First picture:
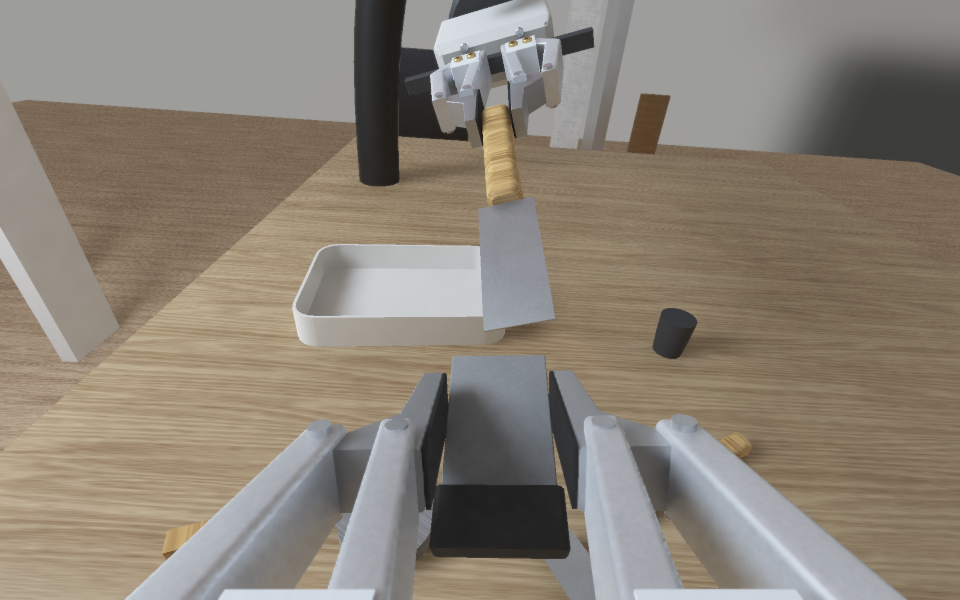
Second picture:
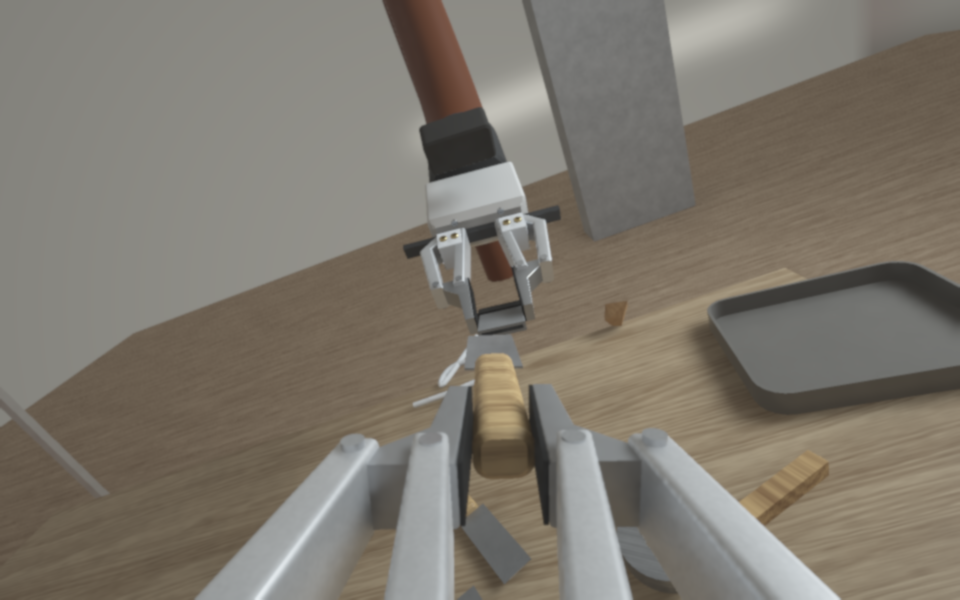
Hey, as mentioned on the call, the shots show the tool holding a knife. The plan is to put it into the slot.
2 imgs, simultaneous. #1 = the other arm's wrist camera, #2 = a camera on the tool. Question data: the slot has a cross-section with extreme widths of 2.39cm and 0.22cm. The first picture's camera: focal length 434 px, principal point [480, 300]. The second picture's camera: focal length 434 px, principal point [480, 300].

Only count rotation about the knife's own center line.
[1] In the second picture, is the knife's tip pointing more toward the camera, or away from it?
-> Away

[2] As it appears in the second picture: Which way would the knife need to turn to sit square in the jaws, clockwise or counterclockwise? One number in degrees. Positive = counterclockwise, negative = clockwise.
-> 0
